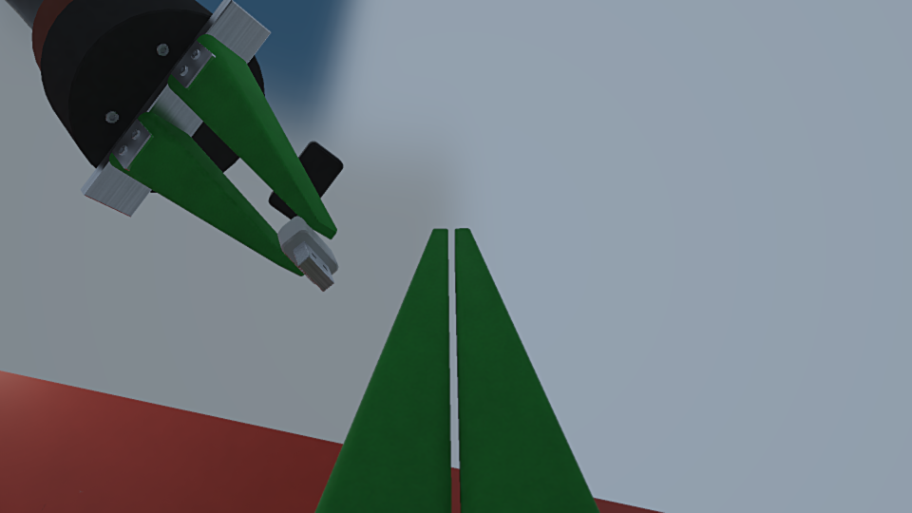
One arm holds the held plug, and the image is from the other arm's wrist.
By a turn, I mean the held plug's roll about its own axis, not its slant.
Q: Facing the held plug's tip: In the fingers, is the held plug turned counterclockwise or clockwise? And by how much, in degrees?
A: Clockwise, 13.0°
